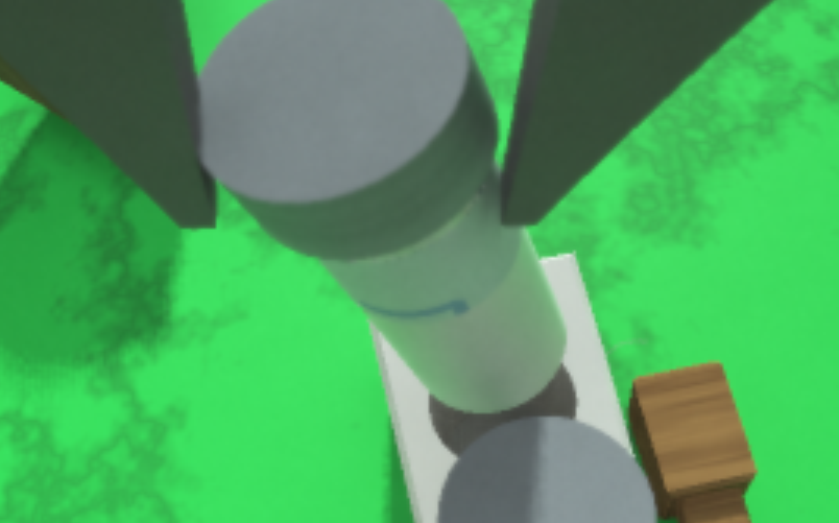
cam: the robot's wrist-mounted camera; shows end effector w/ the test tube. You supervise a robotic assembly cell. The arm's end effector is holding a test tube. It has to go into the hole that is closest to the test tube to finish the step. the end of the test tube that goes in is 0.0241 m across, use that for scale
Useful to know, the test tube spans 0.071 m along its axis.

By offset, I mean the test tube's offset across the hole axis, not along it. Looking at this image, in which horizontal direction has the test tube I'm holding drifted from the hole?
To the left.

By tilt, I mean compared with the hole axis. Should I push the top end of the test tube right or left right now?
Right

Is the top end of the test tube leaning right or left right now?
Left

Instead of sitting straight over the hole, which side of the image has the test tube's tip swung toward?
Right
